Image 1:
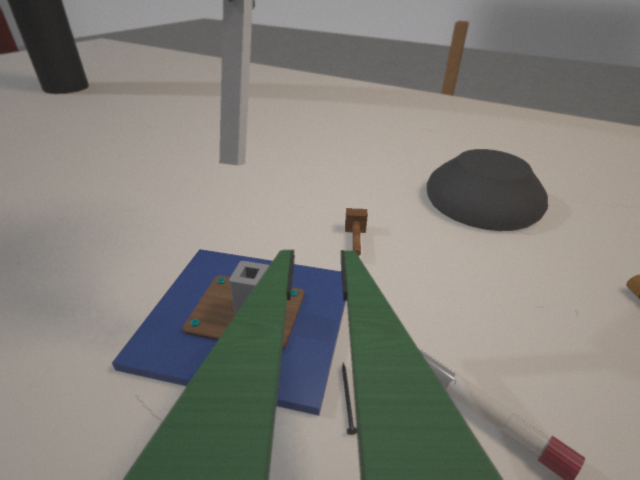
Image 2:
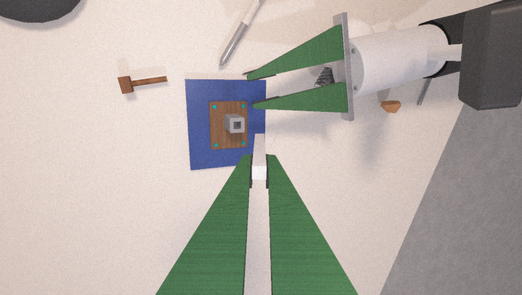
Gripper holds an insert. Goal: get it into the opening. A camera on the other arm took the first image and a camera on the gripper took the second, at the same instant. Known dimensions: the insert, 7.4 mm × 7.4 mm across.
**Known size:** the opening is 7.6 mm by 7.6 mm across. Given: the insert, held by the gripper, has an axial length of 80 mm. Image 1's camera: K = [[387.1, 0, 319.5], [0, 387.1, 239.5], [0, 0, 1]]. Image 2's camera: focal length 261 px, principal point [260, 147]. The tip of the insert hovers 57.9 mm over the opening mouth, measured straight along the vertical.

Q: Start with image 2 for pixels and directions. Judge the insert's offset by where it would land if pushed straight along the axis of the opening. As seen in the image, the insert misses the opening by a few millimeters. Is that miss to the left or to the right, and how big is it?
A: To the right, 3.2 mm
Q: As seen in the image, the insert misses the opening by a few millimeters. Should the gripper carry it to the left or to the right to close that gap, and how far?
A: To the left, 3.2 mm
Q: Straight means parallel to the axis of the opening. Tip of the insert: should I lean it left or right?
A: Left.
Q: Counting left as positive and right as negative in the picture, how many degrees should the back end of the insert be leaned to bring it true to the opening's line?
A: -20°
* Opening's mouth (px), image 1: [249, 272]
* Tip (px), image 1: [232, 163]
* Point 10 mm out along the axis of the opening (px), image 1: [247, 256]
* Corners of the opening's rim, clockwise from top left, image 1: [245, 266], [259, 268], [254, 279], [239, 276]
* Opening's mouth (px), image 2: [237, 125]
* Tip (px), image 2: [259, 138]
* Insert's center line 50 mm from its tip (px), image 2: [259, 156]
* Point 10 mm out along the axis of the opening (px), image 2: [240, 127]
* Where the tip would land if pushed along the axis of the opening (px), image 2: [240, 125]
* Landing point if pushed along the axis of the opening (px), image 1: [247, 277]
